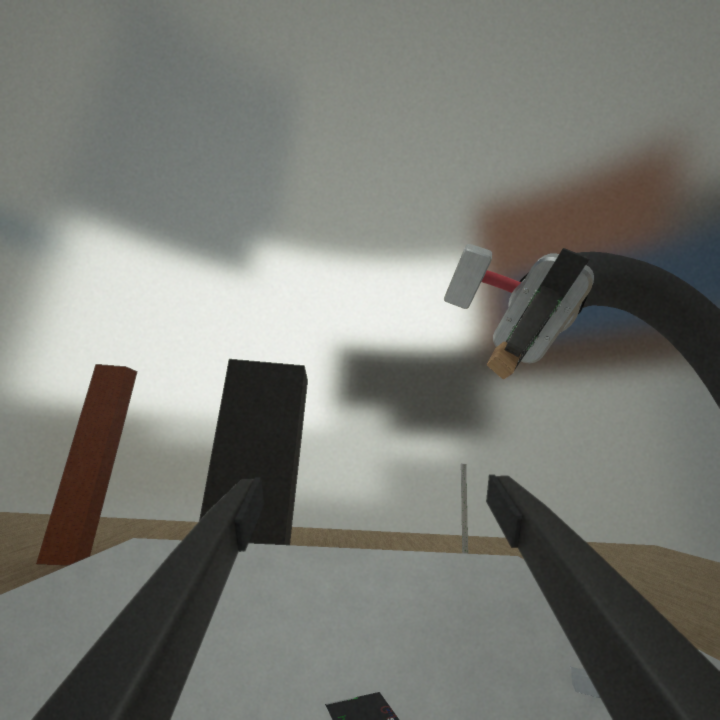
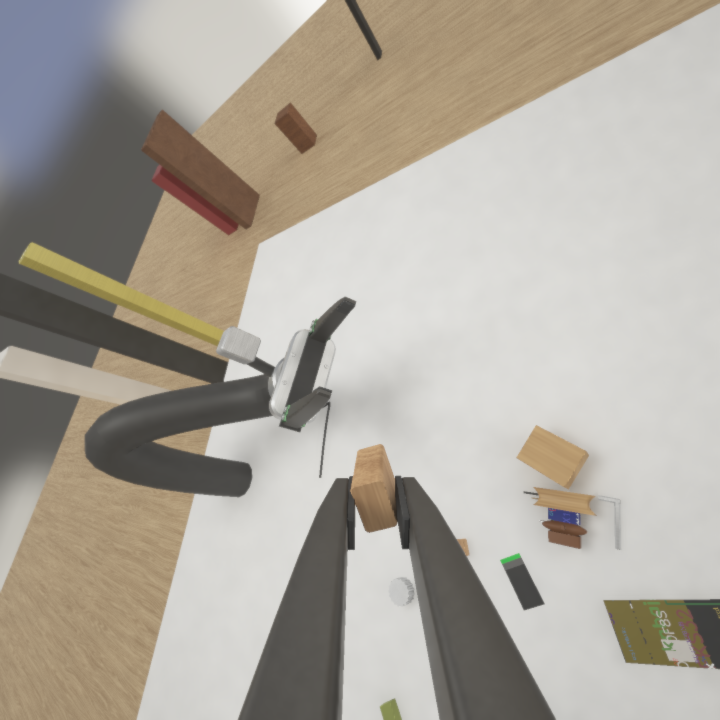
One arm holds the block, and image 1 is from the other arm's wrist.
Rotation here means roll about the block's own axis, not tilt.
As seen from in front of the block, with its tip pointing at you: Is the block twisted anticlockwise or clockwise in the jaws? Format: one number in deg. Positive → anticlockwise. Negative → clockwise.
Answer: -18

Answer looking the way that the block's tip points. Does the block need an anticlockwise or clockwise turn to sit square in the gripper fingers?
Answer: Clockwise

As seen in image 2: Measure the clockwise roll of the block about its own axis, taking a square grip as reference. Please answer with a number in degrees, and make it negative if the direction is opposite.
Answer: -18
